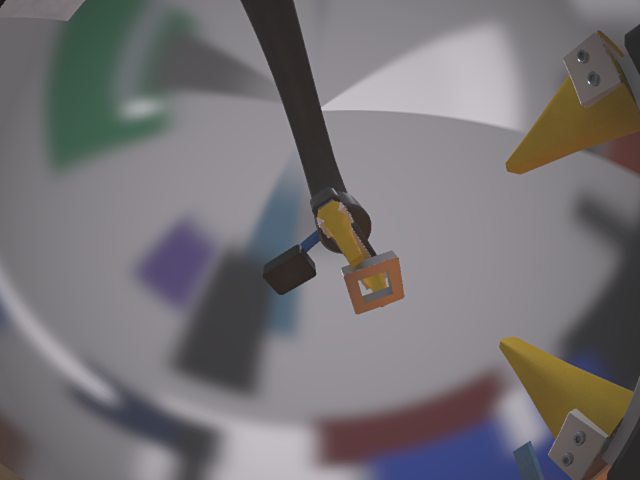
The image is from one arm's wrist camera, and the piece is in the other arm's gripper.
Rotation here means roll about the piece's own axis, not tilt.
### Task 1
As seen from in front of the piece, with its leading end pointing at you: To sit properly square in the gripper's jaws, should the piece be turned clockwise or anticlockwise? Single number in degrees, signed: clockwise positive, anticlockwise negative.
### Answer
-16.5

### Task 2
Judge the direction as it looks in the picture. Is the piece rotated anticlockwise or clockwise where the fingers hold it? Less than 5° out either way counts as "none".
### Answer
Clockwise

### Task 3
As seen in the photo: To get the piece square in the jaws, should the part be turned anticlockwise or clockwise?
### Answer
Anticlockwise

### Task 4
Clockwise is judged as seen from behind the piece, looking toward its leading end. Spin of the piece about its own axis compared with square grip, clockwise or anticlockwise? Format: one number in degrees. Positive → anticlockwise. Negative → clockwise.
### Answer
16.5
